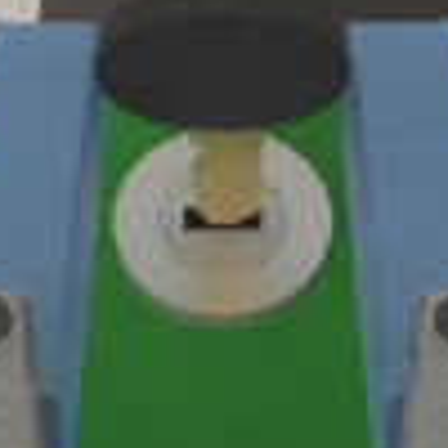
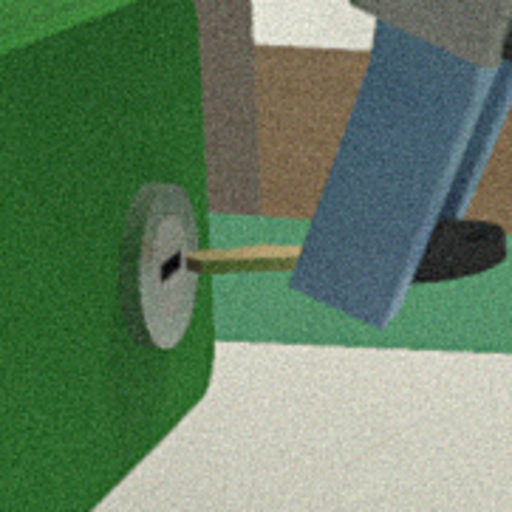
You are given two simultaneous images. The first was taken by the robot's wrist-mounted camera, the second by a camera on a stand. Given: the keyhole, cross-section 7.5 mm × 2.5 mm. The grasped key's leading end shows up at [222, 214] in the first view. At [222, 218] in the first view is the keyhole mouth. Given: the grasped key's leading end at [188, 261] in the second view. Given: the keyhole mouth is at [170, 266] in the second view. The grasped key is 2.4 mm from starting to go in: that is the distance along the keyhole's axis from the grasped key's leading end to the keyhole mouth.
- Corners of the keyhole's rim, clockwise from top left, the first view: [182, 207], [261, 207], [262, 230], [182, 230]
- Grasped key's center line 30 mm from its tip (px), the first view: [223, 66]
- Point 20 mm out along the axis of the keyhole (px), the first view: [222, 105]
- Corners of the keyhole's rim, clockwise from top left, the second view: [159, 265], [180, 249], [181, 268], [160, 284]
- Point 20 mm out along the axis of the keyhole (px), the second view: [323, 277]
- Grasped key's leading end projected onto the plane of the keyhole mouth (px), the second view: [170, 259]
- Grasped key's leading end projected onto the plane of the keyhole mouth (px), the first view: [222, 226]
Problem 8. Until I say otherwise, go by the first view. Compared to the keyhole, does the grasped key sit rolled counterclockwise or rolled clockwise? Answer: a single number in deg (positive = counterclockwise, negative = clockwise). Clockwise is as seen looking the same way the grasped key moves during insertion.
0
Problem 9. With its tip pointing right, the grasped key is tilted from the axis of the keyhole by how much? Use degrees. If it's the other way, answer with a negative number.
0
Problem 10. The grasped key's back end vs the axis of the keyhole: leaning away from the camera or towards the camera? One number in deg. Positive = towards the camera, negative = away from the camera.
6
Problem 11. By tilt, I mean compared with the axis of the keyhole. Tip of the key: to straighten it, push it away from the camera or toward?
Toward
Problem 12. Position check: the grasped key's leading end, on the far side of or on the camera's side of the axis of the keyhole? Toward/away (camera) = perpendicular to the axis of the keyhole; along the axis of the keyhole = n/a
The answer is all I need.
Camera's side
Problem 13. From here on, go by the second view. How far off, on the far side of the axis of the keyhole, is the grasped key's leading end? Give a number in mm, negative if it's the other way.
0
